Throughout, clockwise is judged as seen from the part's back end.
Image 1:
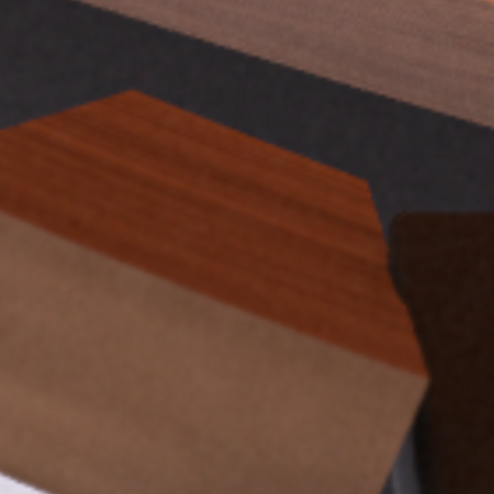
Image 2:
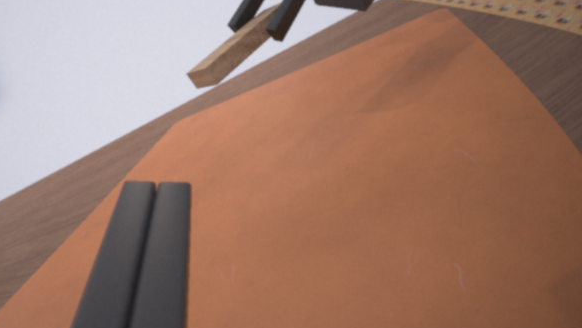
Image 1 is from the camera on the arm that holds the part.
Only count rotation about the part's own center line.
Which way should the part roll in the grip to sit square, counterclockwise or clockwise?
Counterclockwise
